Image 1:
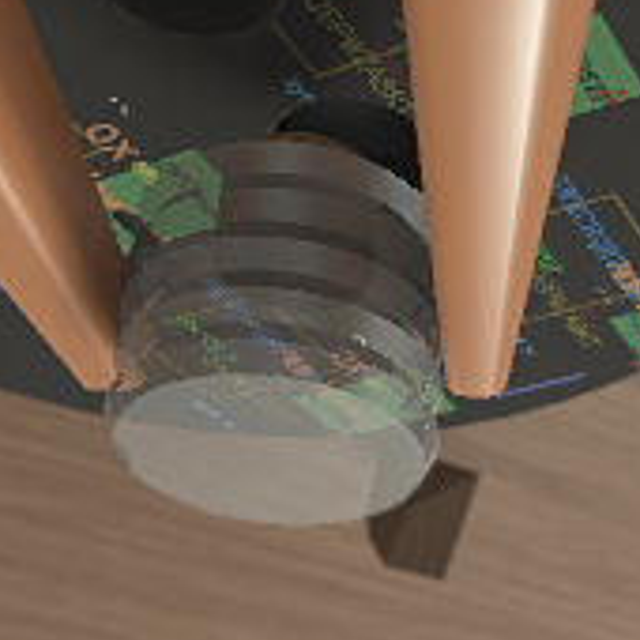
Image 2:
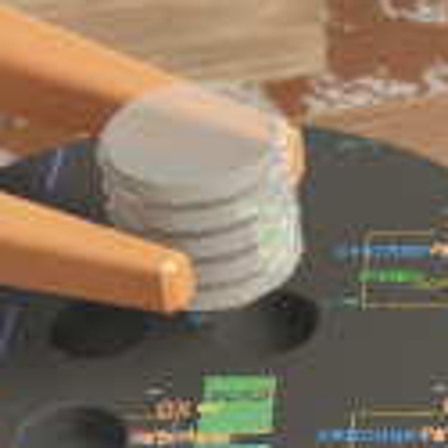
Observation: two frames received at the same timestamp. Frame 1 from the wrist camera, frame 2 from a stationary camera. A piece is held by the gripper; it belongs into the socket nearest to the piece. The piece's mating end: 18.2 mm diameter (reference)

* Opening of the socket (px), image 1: x=353, y=160
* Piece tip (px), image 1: x=302, y=181
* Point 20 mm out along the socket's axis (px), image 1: x=341, y=292
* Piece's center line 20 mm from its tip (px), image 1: x=286, y=323
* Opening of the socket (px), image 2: x=265, y=320
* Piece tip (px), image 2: x=216, y=287
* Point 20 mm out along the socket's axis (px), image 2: x=254, y=241
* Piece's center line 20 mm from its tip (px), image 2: x=203, y=205
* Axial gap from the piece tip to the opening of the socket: 9 mm
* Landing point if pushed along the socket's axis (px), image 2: x=222, y=323
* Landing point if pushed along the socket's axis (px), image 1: x=309, y=119
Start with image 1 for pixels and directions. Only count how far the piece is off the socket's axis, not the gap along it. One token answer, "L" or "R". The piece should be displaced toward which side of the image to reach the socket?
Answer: R
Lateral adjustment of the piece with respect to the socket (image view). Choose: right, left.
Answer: Right
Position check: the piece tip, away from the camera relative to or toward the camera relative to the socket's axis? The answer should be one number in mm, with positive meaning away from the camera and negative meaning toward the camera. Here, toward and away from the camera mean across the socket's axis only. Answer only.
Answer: -6
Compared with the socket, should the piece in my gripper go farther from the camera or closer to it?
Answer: It should go farther from the camera.
